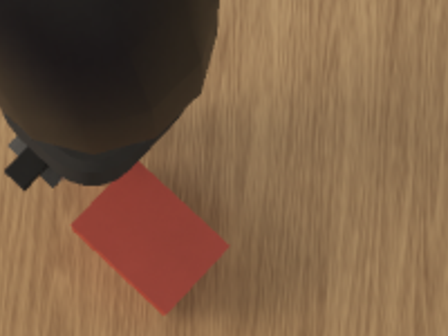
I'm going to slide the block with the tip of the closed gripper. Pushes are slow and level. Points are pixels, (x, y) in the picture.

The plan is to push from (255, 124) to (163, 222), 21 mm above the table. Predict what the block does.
It slides along with almost no turn.
